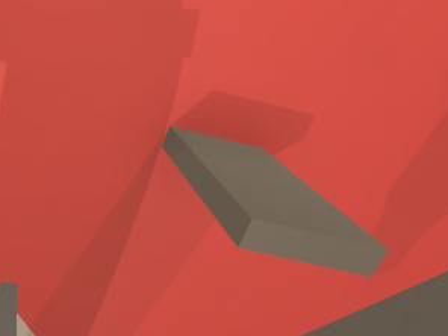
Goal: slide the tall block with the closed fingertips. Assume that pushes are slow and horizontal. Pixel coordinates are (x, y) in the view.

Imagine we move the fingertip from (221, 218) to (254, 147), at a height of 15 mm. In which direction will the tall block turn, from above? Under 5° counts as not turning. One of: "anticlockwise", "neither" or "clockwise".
anticlockwise
